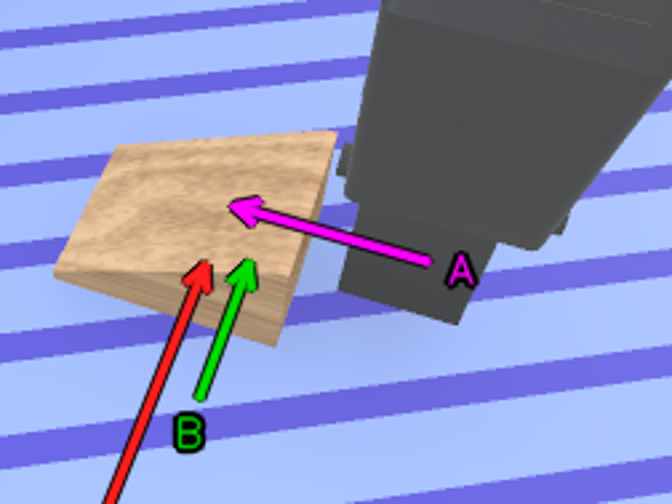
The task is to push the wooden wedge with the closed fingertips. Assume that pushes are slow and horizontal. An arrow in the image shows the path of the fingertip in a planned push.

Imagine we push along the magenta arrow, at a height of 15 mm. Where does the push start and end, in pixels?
From (427, 261) to (234, 206)

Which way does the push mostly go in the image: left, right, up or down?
left

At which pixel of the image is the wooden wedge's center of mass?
(220, 227)

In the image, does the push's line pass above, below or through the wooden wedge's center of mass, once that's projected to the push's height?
Through it

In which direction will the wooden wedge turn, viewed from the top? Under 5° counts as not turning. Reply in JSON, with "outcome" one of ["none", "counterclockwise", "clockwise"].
{"outcome": "none"}
